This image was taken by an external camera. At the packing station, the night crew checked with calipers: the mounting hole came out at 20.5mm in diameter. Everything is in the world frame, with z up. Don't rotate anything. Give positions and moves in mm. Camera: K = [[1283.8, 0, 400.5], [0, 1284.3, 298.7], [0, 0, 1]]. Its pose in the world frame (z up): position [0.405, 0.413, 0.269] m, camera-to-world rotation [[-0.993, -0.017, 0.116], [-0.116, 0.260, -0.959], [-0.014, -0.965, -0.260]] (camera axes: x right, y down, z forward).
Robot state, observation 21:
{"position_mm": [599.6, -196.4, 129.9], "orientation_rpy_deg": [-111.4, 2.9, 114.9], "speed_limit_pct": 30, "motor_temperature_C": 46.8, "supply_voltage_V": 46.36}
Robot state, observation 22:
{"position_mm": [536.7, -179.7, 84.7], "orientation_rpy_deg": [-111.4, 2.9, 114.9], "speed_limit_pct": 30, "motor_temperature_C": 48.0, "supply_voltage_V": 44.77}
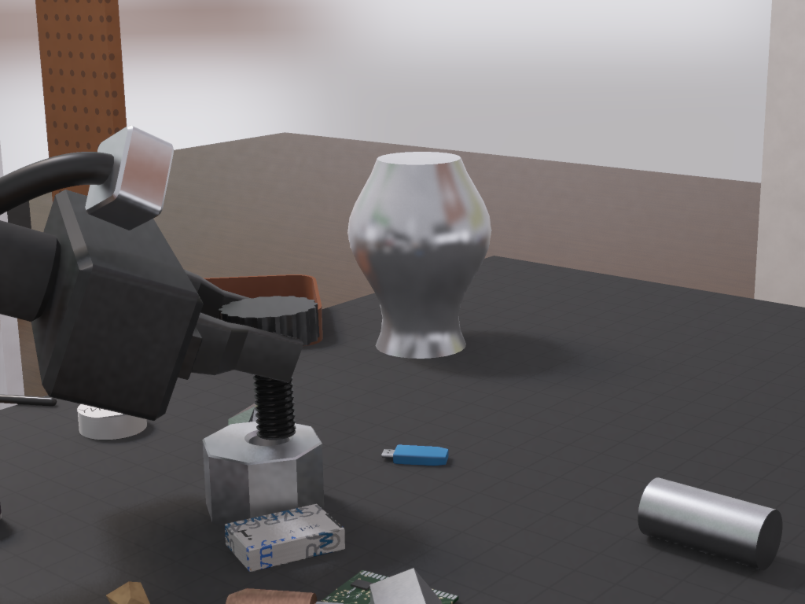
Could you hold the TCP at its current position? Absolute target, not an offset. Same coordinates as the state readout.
[536.7, -179.7, 84.7]
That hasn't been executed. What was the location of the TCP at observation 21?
[599.6, -196.4, 129.9]
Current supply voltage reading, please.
44.77 V
